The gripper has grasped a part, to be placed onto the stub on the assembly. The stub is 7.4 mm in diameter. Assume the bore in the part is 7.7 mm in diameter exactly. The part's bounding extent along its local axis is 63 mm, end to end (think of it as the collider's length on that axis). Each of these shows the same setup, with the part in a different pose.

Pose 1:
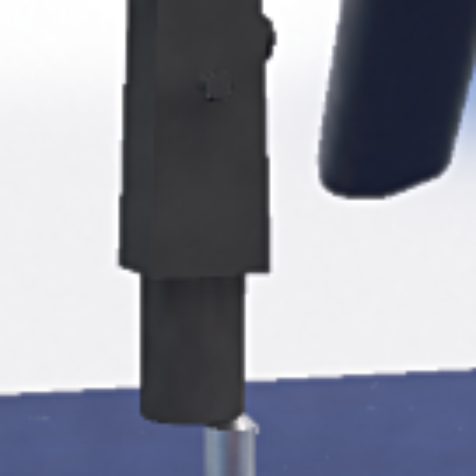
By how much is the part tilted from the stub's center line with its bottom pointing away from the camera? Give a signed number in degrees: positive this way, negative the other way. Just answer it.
0

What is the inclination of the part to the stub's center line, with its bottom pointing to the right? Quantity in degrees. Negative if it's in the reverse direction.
0

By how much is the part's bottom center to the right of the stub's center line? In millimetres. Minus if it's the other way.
-5.5

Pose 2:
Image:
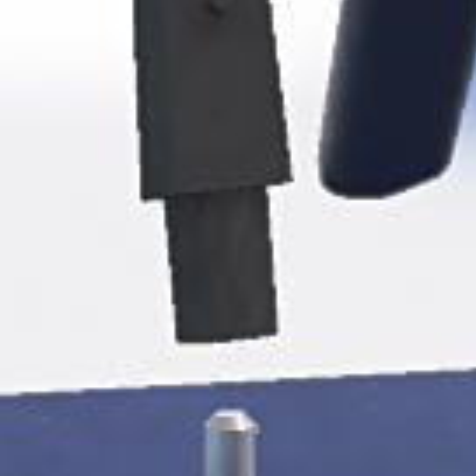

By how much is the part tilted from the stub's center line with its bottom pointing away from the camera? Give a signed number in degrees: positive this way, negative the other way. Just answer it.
-5

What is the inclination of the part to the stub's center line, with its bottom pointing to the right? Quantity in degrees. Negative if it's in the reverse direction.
6

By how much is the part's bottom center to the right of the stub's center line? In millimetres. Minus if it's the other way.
-0.6

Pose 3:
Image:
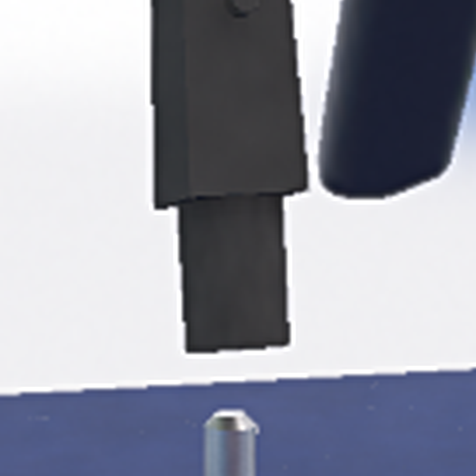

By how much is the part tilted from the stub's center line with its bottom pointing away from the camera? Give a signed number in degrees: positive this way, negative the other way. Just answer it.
-8

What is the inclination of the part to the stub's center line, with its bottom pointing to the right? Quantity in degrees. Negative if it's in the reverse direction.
4

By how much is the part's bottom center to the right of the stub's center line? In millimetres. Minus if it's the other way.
0.9

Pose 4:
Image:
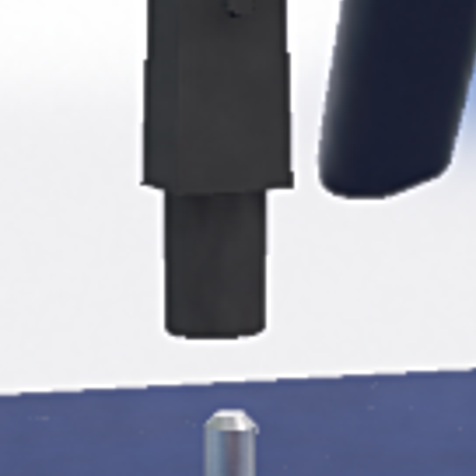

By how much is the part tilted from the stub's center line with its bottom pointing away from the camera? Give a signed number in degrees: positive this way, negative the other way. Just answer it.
2

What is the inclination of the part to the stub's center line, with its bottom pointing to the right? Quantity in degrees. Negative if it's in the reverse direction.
0

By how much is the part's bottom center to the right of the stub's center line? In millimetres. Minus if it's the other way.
-2.3

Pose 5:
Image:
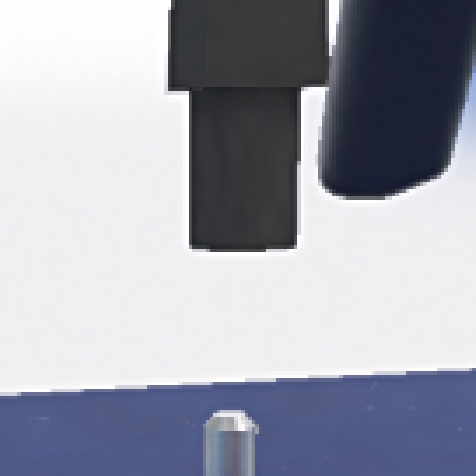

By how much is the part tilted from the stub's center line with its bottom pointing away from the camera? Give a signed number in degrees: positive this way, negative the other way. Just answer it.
-1

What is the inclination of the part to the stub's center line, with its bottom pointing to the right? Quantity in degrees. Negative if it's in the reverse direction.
0

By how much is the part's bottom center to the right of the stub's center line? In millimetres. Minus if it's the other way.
1.5

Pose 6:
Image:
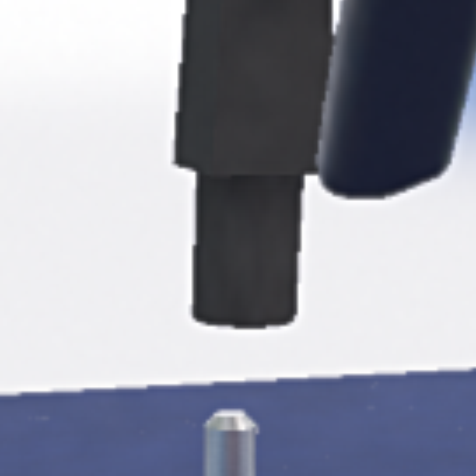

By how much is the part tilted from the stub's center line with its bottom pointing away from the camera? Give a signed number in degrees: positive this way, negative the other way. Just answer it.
2

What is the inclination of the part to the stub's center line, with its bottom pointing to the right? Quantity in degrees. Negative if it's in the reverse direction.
-2

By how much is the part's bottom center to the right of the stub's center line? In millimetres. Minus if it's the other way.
1.7
